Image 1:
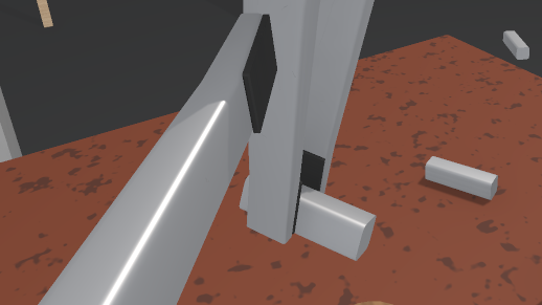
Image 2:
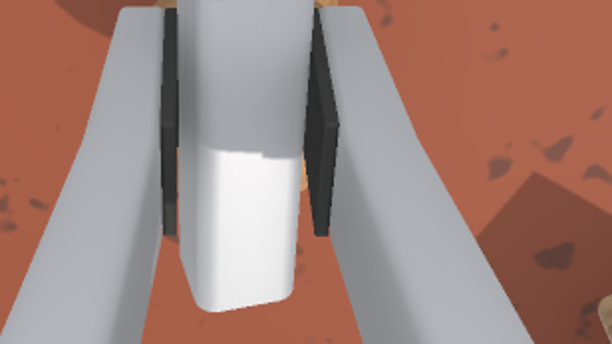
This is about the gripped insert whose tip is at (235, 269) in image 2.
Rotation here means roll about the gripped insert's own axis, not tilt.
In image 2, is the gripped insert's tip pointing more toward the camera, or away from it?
away
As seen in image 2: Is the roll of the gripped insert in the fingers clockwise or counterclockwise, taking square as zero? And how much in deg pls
14 degrees counterclockwise
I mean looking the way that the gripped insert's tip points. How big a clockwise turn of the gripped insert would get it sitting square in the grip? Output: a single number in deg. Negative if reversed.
+14
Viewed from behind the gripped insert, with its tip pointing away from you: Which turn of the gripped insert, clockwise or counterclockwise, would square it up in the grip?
clockwise
